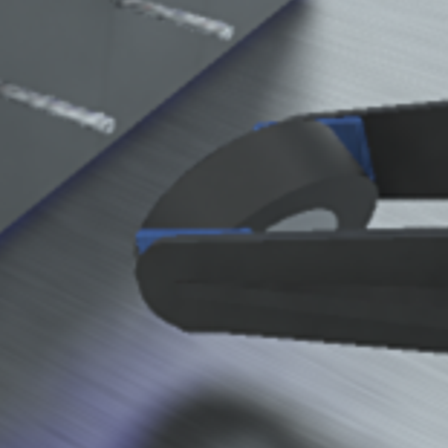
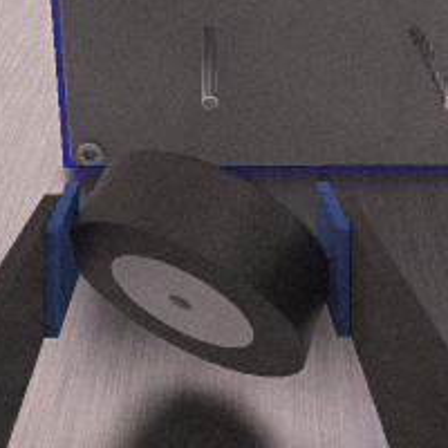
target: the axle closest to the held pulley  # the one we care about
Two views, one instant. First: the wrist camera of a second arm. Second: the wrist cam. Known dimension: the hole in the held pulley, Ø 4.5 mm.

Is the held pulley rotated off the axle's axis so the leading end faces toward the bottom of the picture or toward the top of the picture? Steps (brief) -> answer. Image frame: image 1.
Leading end at (233, 200)
10 mm back along its center line: (263, 241)
If it were straight, that would be at (283, 218)
The difference has a component of 28.1 px toward the bottom of the picture
At about 5.56 px/mm, that's 28.1 / 5.56 = 5.1 mm
Its tail end leans asin(5.1 / 10) = 31° that way, so its leading end points toward the top of the picture
Answer: Up

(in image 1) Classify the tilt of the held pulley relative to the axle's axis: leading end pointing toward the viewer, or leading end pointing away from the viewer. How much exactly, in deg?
11 deg away

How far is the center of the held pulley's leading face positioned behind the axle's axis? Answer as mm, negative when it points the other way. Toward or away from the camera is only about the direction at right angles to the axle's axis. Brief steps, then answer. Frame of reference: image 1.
Image 1: leading end at (233, 200), axle at (110, 126)
Image 2: leading end at (214, 226), axle at (210, 103)
Let g be the gap along the axis, d the offset away from image 1's camera, and s the offset downward in image 1
s ≈ 5.5 mm
In image 1 it looks 25.7 mm out along the axis: 0.9 g + 0.43 d - 0.01 s = 25.7
In image 2 it looks 0.3 mm across the axis (right is positive): 0.81 d - 0.58 s = 0.3
Solving: g = 26.6 mm, d = 4.3 mm
Answer: 4.3
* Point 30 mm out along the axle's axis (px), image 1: (253, 175)
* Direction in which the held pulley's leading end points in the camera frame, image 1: [-0.46, -0.75, 0.48]
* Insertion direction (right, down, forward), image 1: [-0.83, -0.33, 0.45]
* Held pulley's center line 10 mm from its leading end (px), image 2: (190, 279)
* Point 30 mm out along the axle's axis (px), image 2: (212, 209)
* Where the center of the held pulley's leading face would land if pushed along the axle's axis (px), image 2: (212, 132)
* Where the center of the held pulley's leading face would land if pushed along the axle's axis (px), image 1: (110, 156)

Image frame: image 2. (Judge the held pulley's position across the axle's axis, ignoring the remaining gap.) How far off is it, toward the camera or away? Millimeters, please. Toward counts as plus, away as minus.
-6.9 mm

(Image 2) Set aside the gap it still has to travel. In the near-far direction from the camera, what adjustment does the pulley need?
Move it nearer the camera.
